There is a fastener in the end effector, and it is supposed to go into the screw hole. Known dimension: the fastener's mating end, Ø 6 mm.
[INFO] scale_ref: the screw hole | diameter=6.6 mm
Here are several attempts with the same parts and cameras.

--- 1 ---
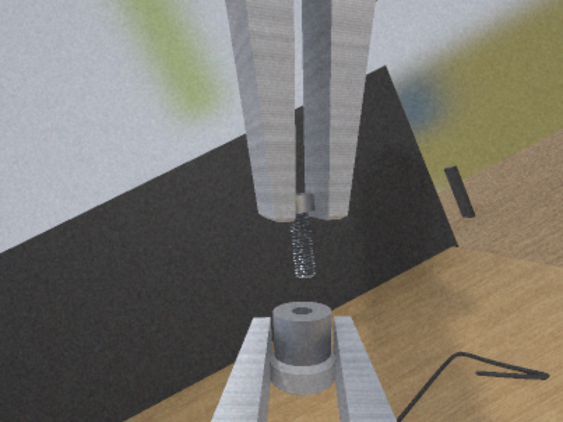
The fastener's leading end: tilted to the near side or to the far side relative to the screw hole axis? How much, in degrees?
2° to the near side
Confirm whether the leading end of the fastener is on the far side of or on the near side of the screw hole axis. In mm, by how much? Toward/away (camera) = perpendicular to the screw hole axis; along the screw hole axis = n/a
4.2 mm to the near side
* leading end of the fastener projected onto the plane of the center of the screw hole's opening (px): (306, 315)

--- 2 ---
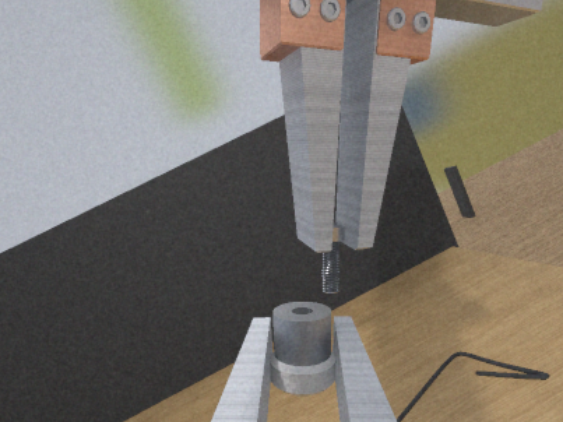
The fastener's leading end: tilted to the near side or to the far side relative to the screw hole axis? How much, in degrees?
0°
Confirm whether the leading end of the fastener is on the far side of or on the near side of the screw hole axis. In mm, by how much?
17.3 mm to the far side
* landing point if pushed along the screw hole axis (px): (330, 294)

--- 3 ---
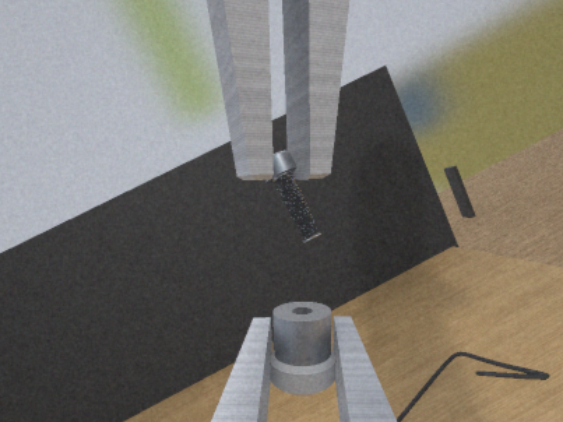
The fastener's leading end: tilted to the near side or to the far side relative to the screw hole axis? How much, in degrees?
8° to the near side
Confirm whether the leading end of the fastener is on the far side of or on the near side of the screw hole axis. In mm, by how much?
10.1 mm to the near side
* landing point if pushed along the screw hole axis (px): (312, 322)

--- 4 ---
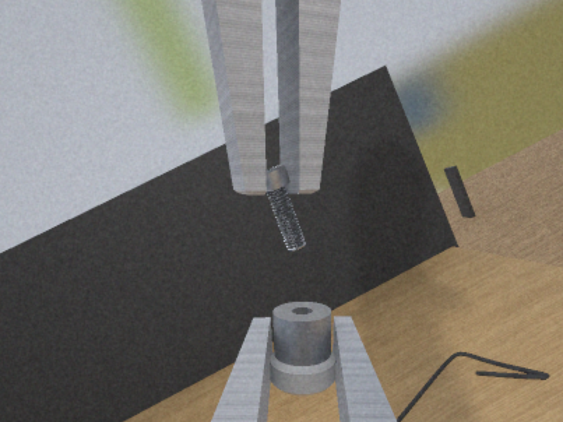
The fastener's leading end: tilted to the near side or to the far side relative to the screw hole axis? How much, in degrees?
6° to the far side
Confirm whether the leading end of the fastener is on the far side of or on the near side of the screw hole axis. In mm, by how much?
0.6 mm to the near side
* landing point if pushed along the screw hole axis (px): (297, 311)

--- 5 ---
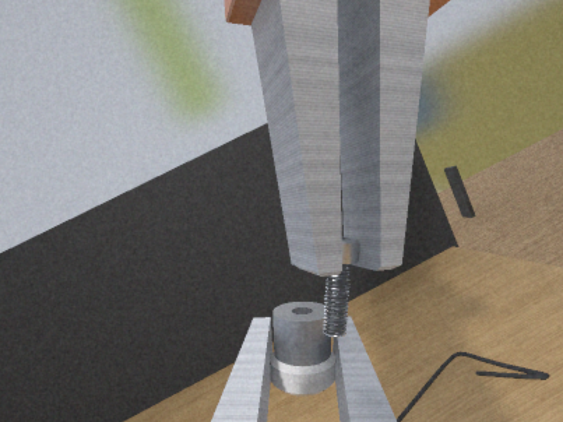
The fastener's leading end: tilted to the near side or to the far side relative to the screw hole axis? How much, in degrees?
2° to the near side
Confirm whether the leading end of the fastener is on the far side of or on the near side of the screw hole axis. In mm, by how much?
22.5 mm to the near side
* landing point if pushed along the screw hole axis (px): (334, 341)

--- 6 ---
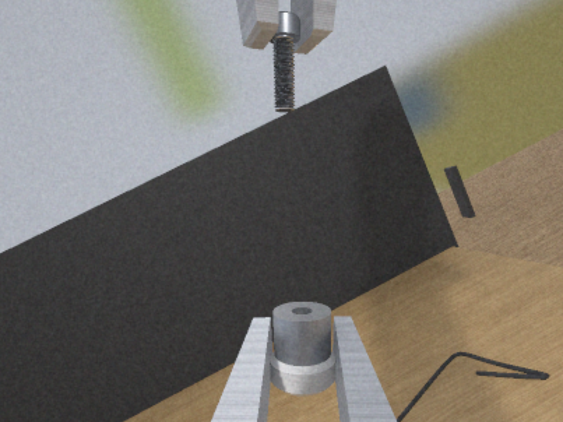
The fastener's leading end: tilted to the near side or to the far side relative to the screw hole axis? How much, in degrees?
0°
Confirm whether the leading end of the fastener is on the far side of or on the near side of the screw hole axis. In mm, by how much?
3.6 mm to the far side
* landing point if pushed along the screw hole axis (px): (288, 307)

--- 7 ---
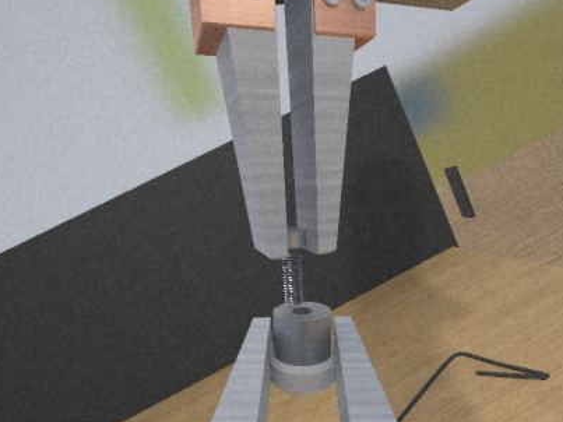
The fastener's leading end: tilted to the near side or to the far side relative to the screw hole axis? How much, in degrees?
1° to the far side
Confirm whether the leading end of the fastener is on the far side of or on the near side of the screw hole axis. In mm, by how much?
3.0 mm to the far side
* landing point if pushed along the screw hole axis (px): (294, 307)

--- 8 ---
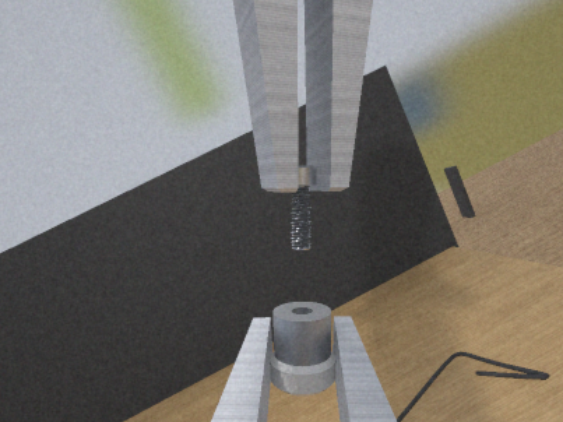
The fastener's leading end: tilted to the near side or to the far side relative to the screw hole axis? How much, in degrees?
0°
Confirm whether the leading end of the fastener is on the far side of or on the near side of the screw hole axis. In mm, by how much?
0.0 mm
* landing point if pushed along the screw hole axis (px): (302, 310)
